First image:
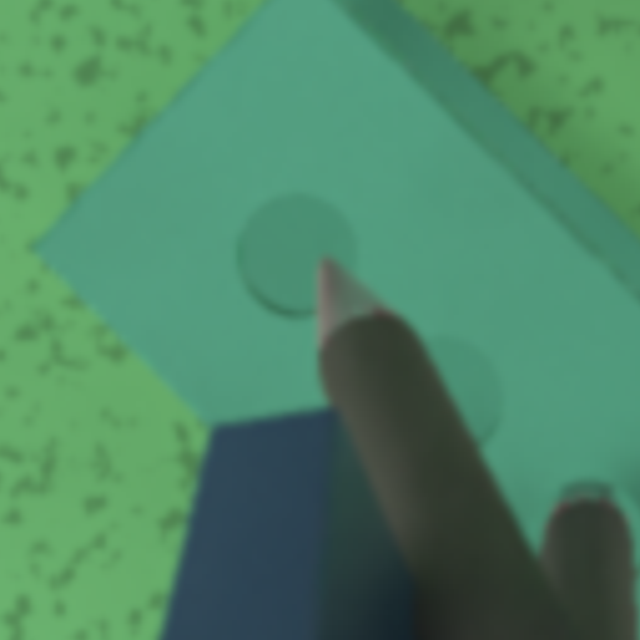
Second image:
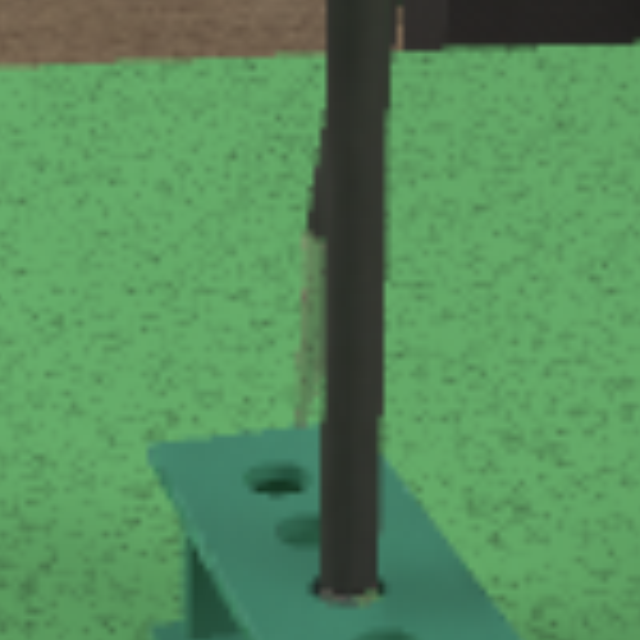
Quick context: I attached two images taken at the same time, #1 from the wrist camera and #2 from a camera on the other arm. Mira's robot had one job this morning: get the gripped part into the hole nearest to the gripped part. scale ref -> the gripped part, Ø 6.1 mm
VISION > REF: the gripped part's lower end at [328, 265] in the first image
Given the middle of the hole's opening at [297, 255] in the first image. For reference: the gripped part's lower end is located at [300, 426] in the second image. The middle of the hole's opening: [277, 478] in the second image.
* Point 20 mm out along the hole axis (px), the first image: [265, 311]
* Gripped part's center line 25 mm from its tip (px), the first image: [372, 364]
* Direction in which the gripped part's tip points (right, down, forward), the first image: [-0.15, 0.01, 0.99]
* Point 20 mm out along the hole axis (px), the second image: [278, 317]
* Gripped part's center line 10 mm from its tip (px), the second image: [313, 351]
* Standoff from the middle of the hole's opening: 7.0 mm
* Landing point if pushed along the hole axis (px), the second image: [299, 482]
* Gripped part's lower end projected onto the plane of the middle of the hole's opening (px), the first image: [337, 247]
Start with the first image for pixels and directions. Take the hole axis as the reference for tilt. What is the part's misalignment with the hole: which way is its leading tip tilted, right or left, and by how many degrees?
Left, 11 degrees
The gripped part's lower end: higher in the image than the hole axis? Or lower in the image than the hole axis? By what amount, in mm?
Higher, 0.5 mm
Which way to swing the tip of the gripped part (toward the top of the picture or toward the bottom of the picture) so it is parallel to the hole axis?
Down
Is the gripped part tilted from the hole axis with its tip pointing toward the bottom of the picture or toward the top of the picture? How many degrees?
Up, 3°
